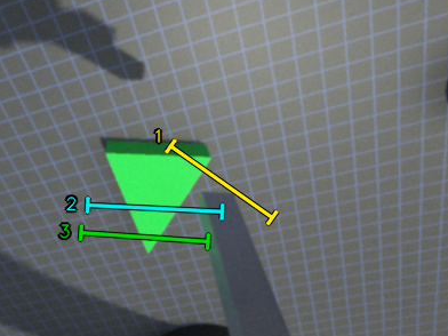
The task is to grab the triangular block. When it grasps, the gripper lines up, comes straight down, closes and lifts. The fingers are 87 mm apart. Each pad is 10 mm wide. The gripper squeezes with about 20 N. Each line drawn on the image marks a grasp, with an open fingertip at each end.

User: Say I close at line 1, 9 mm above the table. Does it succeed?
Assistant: No.
